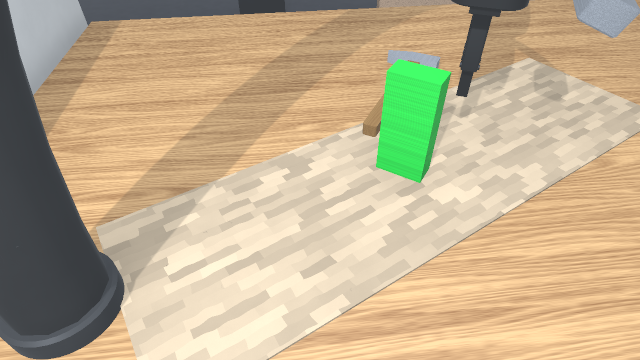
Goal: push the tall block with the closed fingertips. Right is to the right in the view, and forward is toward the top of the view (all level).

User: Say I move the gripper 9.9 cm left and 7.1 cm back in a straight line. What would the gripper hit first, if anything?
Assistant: The tall block
